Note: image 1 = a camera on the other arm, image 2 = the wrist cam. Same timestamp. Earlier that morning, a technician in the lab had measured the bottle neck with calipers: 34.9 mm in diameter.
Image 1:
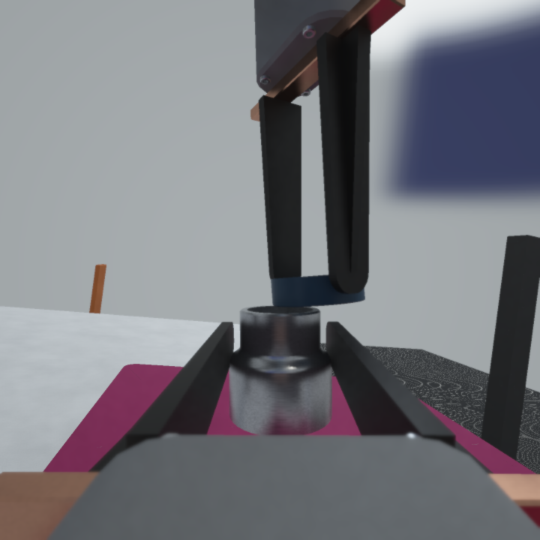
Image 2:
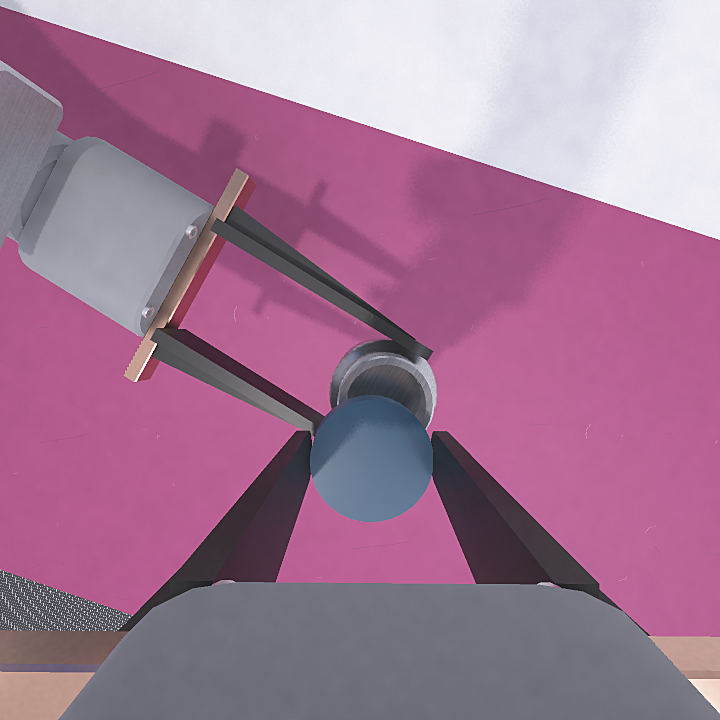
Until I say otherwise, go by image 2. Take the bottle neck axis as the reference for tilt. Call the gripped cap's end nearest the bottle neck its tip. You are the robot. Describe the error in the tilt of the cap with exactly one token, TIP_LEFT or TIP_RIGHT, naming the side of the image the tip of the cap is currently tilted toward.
TIP_LEFT
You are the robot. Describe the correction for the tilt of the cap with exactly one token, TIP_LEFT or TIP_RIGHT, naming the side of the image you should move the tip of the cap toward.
TIP_RIGHT
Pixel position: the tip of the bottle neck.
[385, 404]
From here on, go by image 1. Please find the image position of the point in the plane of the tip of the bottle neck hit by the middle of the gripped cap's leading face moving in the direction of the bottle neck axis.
[318, 308]
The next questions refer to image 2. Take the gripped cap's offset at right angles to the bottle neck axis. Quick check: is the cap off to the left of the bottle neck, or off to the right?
It's off to the left.
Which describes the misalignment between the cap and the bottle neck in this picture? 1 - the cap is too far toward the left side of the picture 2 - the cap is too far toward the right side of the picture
1
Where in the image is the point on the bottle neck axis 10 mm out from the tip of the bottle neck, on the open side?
[387, 410]
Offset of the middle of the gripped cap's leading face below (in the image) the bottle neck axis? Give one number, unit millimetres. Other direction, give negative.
16.4
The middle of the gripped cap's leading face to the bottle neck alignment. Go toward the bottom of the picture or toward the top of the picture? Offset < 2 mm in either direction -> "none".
Up
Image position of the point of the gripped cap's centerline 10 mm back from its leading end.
[371, 459]
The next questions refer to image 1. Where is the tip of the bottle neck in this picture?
[279, 309]
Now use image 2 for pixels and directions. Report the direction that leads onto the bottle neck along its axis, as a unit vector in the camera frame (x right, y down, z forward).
[0.01, -0.10, 1.00]
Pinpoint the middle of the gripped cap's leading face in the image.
[369, 451]
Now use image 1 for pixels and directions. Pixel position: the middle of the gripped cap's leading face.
[318, 302]
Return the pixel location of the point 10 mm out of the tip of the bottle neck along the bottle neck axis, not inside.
[279, 286]
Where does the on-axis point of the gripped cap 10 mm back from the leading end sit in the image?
[316, 279]
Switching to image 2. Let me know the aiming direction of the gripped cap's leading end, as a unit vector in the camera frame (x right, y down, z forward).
[-0.04, -0.05, 1.00]
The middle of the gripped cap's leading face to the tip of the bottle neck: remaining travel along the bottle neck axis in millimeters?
2.7 mm
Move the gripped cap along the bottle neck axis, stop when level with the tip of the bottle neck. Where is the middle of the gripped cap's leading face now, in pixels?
[369, 449]
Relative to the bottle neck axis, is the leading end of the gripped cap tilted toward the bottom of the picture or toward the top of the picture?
Down
